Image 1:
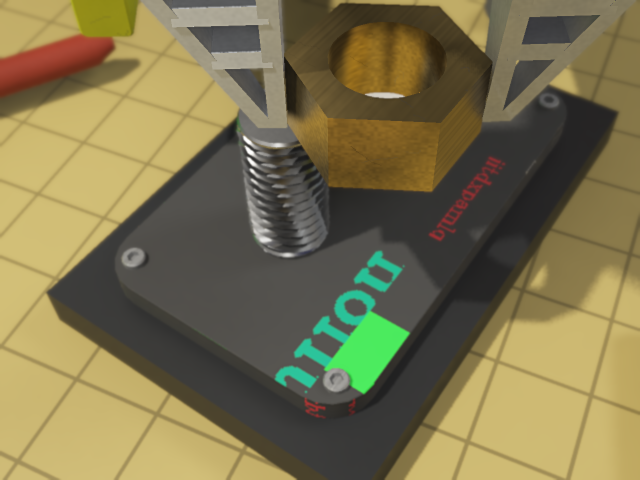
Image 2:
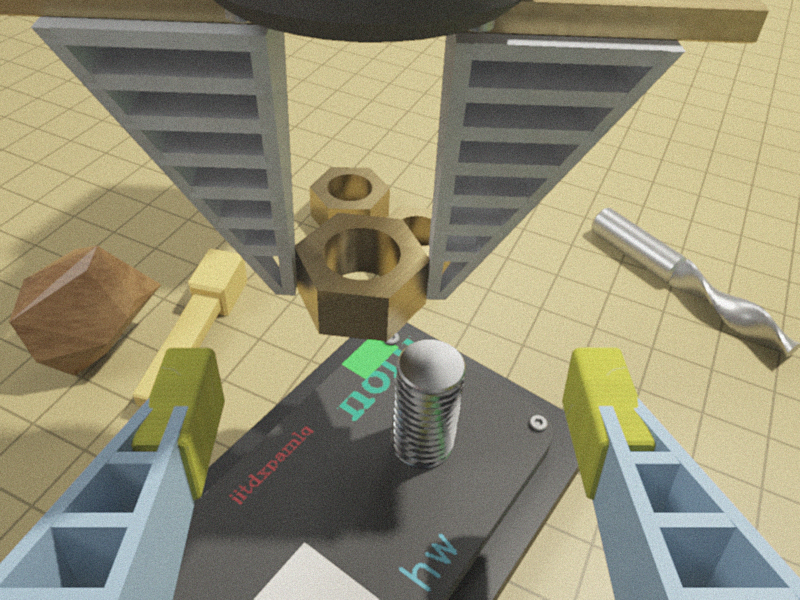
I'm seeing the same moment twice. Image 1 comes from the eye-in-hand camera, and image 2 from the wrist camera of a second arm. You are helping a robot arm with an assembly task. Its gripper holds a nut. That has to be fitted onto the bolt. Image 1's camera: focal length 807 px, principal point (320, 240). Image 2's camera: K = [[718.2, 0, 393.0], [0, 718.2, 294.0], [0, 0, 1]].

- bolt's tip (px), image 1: (281, 113)
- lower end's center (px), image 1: (383, 128)
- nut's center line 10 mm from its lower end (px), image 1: (385, 78)
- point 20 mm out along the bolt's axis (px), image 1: (273, 15)
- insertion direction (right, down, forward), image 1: [0.02, 0.62, 0.78]
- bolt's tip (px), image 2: (431, 364)
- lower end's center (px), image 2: (361, 297)
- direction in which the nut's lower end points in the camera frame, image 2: [-0.04, 0.71, 0.70]
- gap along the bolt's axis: 0.77 cm
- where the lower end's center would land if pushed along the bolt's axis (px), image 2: (361, 320)
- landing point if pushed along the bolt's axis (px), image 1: (381, 163)
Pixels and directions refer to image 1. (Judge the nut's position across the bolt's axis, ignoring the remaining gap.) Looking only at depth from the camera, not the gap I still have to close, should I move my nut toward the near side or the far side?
Toward the far side.
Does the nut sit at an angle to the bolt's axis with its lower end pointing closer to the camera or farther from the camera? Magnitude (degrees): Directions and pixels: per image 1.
closer, 0.4°
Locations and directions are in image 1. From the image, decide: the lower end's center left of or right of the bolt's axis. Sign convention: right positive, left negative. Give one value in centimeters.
1.65
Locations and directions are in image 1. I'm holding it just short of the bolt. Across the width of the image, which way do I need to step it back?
To the left.
